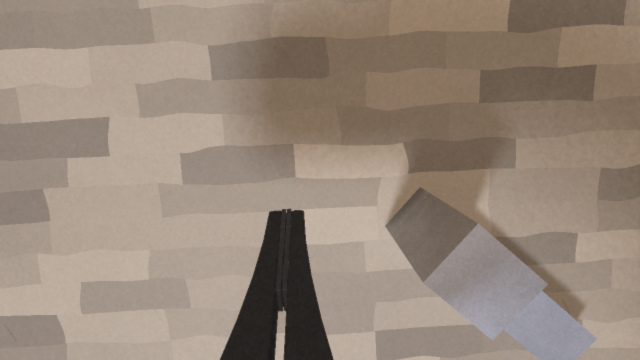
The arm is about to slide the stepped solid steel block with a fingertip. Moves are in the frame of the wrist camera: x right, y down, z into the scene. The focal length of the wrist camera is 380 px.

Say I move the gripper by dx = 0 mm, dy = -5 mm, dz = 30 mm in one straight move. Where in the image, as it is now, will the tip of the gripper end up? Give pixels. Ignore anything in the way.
(292, 201)

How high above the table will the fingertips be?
26 mm

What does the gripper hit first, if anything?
Nothing

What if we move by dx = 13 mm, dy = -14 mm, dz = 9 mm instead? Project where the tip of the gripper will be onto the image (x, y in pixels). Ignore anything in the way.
(324, 178)

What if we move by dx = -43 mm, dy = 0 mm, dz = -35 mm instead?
(108, 233)

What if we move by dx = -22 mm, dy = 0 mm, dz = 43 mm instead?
(247, 209)

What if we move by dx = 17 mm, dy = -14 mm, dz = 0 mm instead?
(335, 180)
